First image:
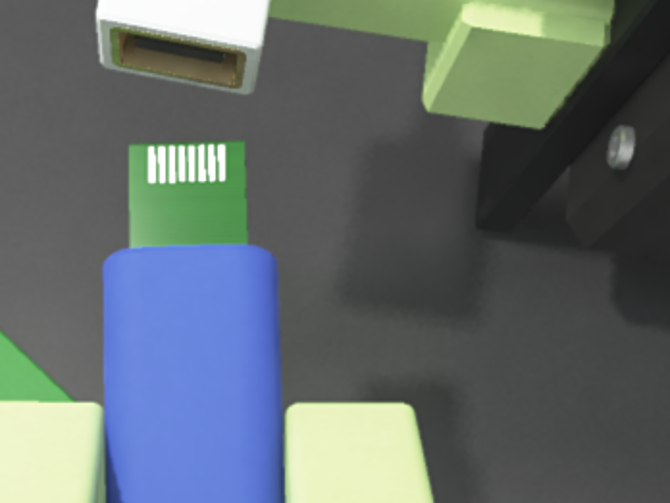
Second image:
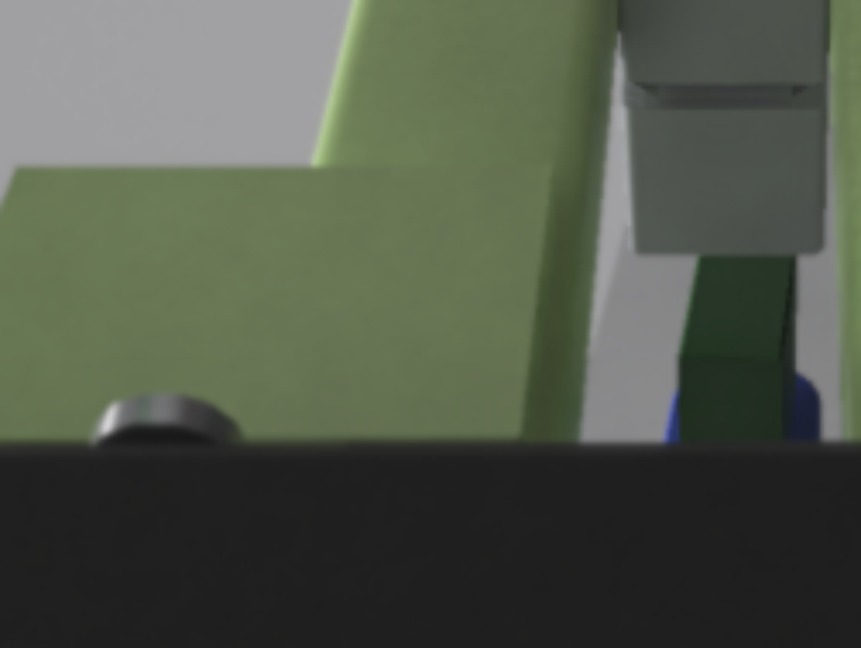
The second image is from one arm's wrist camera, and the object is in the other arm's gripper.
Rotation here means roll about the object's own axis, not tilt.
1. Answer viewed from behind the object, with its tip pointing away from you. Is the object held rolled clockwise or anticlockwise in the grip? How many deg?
anticlockwise, 2°
